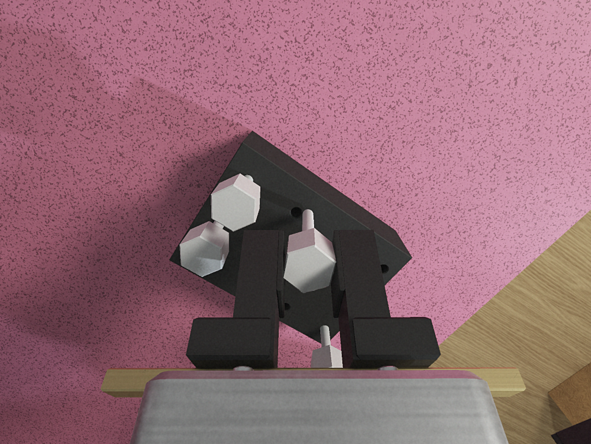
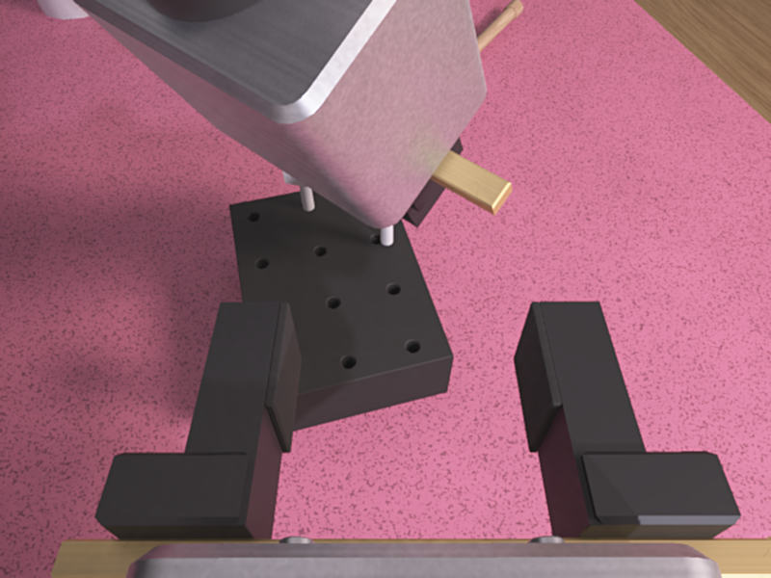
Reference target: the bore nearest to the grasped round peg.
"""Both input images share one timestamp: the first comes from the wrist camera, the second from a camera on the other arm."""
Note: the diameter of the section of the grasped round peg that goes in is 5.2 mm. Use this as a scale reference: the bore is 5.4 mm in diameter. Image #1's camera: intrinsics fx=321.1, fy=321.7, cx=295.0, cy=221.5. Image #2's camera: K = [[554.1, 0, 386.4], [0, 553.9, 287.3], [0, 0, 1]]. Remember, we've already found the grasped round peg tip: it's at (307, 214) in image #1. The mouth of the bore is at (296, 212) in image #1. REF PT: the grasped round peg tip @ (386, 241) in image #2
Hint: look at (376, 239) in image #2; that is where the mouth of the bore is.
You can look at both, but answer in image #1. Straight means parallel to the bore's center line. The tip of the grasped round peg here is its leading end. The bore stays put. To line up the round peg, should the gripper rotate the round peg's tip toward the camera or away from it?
Rotate the tip 2.1° toward the camera.
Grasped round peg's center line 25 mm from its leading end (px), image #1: (308, 235)
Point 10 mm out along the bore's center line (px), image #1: (295, 221)
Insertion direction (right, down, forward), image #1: [0.01, -0.42, 0.91]
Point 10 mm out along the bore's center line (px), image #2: (376, 224)
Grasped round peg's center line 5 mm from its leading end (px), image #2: (386, 233)
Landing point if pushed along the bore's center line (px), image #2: (386, 245)
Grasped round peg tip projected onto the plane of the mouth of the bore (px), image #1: (307, 212)
